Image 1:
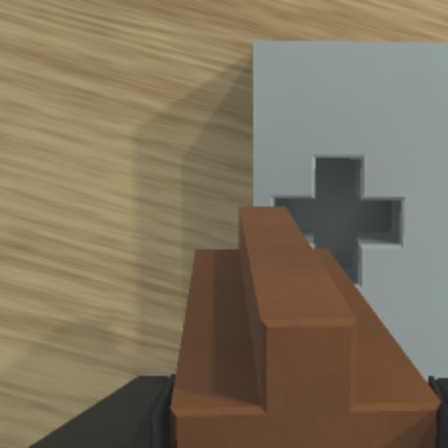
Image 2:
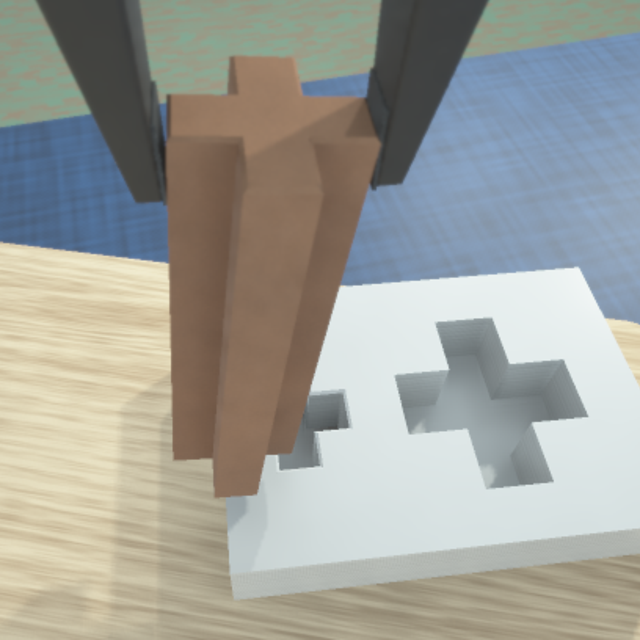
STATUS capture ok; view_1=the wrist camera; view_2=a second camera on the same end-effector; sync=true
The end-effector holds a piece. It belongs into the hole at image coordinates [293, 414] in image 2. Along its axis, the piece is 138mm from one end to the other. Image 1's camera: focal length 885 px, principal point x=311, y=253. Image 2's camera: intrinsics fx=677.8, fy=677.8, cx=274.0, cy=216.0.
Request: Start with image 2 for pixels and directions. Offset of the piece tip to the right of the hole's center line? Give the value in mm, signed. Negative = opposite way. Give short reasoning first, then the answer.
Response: Tip at x=231, y=438, hole at x=293, y=414
Gap along the axis ≈ 13.5 mm
Pushed straight in, it lands at x=233, y=454
Its miss has a component of 60.2 px to the left
Scale that way ≈ 2.82 px/mm
Offset = 60.2 / 2.82 = 21.3 mm
=> -21.3
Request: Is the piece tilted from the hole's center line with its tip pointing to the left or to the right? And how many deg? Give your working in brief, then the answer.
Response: Tip at x=231, y=438
50 mm back along its center line: x=241, y=361
If it were straight, that would be at x=224, y=362
The difference has a component of 17.0 px to the right
At about 3.6 px/mm, that's 17.0 / 3.6 = 4.7 mm
Its back end leans asin(4.7 / 50) = 5° that way, so its tip points to the left
=> Left, 5°
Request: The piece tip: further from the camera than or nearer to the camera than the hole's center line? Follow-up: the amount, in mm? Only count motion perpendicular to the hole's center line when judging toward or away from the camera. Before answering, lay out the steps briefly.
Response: Tip at x=231, y=438, hole at x=293, y=414
Gap along the axis ≈ 13.5 mm
Pushed straight in, it lands at x=233, y=454
Its miss has a component of 39.8 px nearer to the camera
Scale that way ≈ 2.7 px/mm
Offset = 39.8 / 2.7 = 14.7 mm
=> Nearer, 14.7 mm
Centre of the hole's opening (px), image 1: x=337, y=222
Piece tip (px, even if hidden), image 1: x=261, y=271
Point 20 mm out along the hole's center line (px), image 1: x=339, y=231
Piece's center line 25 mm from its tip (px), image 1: x=266, y=288
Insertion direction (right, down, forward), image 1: [-0.01, -0.17, 0.99]
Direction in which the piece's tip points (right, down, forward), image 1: [-0.10, -0.17, 0.98]
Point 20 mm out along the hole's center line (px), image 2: x=294, y=387
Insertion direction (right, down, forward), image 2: [-0.01, 0.67, 0.74]
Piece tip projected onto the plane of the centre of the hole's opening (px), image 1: x=263, y=262
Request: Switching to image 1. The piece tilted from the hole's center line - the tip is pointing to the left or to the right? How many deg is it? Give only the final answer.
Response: Left, 5°
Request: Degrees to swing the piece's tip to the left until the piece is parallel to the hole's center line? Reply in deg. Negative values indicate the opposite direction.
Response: -5
